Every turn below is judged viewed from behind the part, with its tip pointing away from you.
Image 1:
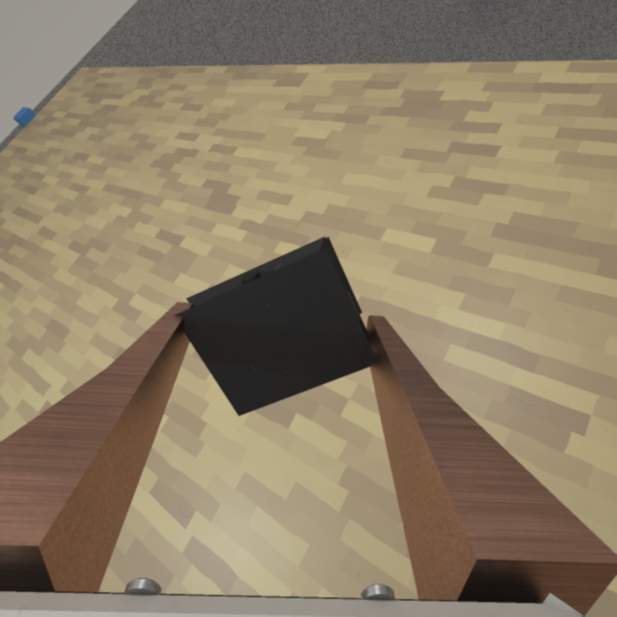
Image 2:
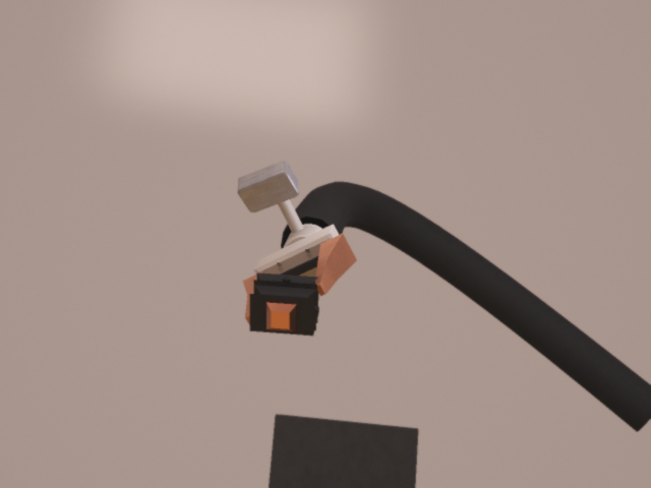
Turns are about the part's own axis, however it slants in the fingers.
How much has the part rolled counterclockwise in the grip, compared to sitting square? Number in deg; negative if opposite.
29.8

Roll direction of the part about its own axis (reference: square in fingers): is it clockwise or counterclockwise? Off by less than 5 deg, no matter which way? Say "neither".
Counterclockwise
